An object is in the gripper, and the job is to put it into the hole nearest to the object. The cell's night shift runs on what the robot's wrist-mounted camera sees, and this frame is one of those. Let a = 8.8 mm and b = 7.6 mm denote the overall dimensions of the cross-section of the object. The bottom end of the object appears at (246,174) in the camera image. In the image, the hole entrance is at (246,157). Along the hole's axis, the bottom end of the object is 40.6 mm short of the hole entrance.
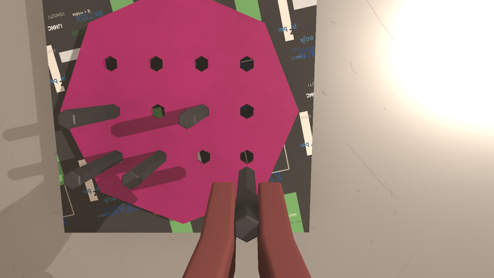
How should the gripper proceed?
It's lined up and straight, so guide it straight in.
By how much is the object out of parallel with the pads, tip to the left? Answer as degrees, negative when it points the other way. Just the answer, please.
0
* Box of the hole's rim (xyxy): [240, 150, 253, 164]
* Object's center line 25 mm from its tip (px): (246,191)
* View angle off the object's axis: 15°
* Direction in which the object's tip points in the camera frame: [0.00, -0.16, 0.99]
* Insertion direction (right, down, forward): [0.00, -0.16, 0.99]
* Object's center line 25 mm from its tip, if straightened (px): (246,191)
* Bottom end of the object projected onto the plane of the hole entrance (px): (246,157)
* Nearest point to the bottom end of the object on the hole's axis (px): (247,174)
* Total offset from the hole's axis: 0.2 mm
